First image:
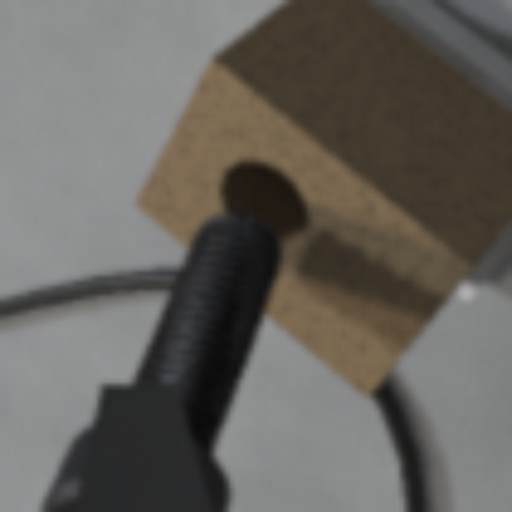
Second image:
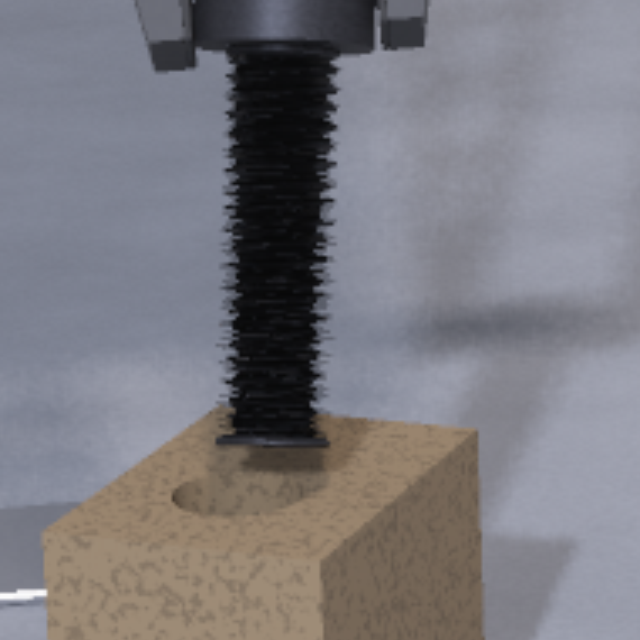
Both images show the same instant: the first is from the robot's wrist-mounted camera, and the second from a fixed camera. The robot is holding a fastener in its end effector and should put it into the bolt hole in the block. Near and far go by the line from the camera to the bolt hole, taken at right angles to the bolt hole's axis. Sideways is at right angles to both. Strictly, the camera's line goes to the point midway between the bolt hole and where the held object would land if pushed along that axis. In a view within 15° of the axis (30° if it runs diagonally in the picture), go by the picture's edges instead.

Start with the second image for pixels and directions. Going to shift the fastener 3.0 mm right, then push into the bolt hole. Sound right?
No. That move goes the wrong way. Tilt the fastener's rear end 4° left and 19° closer to the camera, pivoting on its tip. Move the fastener 3.0 mm left. Then slide it straight in.
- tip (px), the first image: (239, 246)
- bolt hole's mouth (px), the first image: (264, 206)
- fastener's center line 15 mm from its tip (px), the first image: (202, 342)
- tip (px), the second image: (272, 447)
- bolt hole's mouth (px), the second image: (238, 494)
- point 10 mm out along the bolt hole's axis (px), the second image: (233, 379)
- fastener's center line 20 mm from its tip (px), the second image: (278, 207)
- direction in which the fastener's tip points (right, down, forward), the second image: [-0.02, 0.99, -0.11]
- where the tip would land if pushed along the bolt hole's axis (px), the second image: (274, 493)
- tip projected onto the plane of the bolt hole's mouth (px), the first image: (260, 227)
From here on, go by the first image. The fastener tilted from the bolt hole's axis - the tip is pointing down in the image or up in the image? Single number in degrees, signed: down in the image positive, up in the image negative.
-18
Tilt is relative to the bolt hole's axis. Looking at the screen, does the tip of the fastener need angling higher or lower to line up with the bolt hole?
Lower
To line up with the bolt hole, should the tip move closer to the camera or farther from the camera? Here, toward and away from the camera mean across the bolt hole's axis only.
closer
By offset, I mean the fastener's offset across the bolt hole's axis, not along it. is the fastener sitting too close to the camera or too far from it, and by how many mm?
too far from the camera, 2.7 mm
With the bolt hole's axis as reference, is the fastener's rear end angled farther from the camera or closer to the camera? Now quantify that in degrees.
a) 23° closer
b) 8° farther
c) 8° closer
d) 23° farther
c
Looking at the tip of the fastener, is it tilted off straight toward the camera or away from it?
Away
